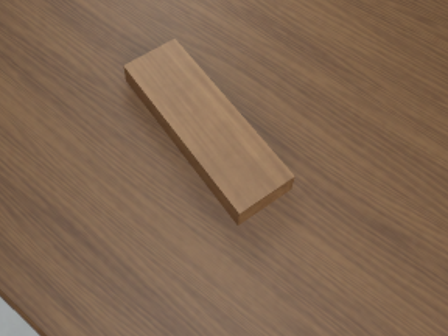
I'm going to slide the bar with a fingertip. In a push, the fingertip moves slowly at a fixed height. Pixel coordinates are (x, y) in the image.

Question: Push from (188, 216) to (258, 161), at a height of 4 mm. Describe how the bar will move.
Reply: It slides, and turns counterclockwise by about 30° (seen from above).
